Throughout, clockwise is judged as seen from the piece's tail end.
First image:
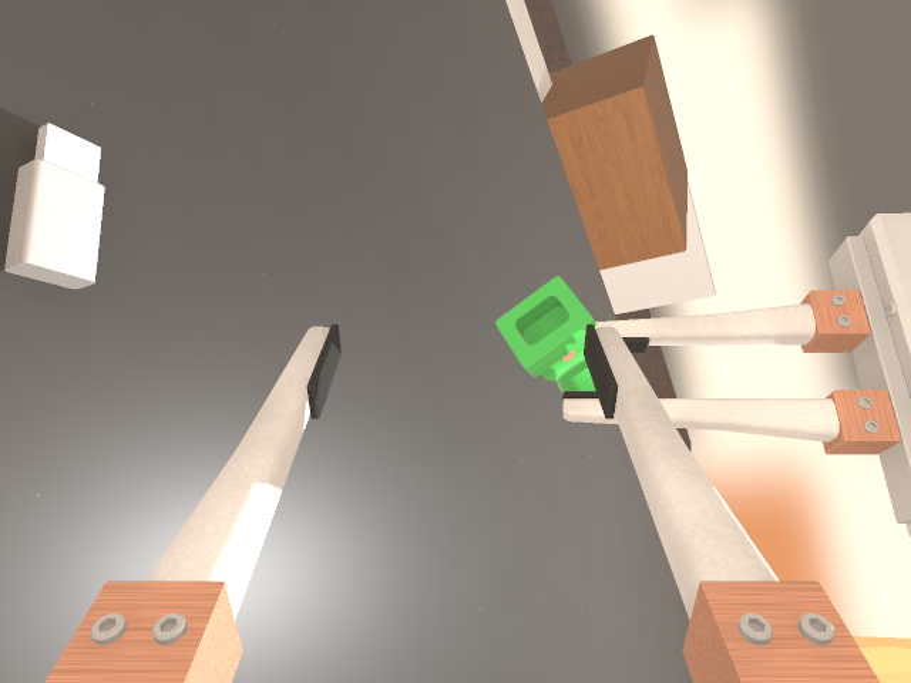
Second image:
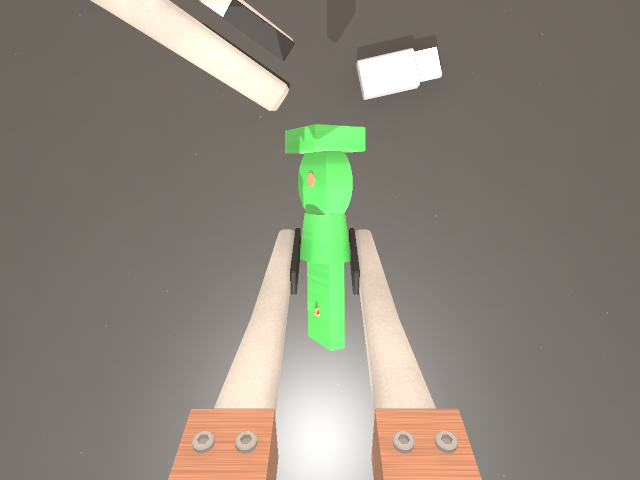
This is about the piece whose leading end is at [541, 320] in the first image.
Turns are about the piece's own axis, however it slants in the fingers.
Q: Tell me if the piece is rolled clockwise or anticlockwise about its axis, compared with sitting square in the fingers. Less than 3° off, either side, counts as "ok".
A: Clockwise

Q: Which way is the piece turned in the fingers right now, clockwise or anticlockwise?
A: Clockwise
